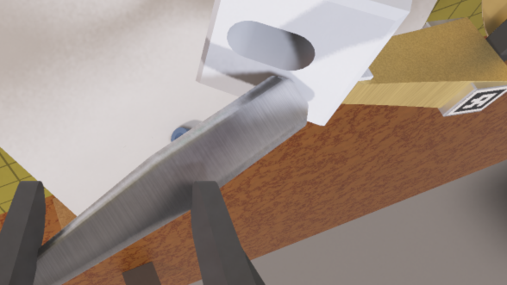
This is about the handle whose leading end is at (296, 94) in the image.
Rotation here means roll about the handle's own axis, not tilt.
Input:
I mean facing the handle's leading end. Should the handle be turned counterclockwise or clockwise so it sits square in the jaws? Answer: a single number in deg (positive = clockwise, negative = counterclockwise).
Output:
23.6

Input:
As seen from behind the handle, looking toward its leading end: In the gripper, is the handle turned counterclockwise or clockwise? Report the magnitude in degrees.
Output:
clockwise, 23.6 deg

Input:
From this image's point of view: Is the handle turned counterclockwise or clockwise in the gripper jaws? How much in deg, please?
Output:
clockwise, 23.6 deg

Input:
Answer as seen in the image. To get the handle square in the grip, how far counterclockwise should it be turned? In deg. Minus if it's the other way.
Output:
23.6
